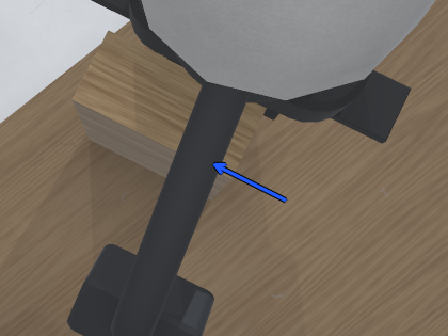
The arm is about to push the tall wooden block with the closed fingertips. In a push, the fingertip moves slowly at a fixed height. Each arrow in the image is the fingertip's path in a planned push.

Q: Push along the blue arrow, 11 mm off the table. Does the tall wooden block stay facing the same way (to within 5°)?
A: Yes.

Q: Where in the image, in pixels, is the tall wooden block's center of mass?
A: [166, 125]

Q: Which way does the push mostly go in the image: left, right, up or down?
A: left

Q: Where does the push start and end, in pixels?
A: From [284, 199] to [215, 164]
